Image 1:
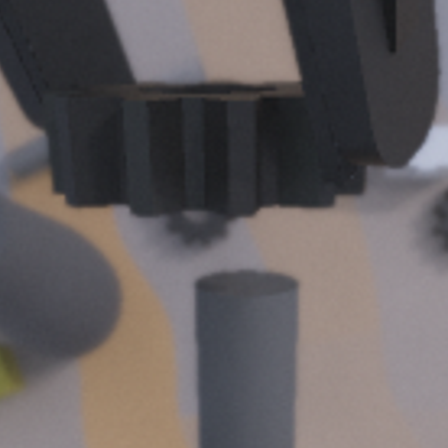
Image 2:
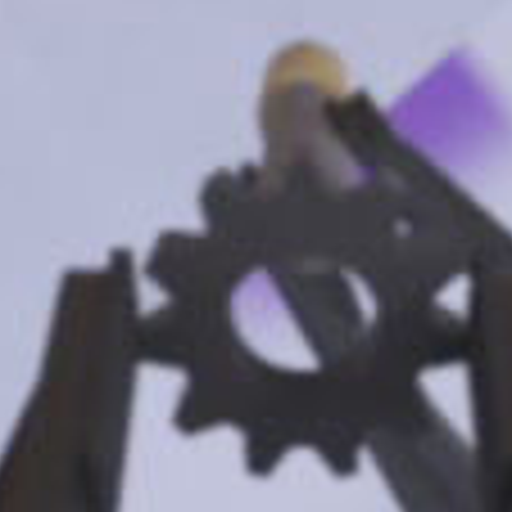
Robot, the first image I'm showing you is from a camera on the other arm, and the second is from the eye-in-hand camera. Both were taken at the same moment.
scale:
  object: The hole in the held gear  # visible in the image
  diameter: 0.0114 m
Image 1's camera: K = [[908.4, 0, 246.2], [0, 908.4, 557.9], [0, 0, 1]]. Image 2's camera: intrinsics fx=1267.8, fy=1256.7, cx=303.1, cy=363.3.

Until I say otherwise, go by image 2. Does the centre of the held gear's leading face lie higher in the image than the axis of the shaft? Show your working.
Leading end at (303, 302), shaft at (305, 221)
Gap along the axis ≈ 8.4 mm
Pushed straight on, it lands at (303, 275)
Its miss has a component of 53.6 px down in the image
Scale that way ≈ 11.25 px/mm
Offset = 53.6 / 11.25 = 4.8 mm
=> no
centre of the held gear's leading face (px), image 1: (210, 190)
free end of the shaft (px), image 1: (246, 282)
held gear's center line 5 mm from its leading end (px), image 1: (208, 122)
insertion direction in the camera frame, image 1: [0.00, 0.86, 0.51]
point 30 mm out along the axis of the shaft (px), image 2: (305, 325)
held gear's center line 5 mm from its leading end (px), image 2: (302, 320)
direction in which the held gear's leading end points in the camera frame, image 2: [0.01, -0.33, 0.94]
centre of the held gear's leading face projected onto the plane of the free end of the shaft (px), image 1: (212, 293)
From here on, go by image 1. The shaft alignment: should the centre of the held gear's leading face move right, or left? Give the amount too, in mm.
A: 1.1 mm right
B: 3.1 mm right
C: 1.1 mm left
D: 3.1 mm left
B
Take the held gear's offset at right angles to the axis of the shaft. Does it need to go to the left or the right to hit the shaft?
right
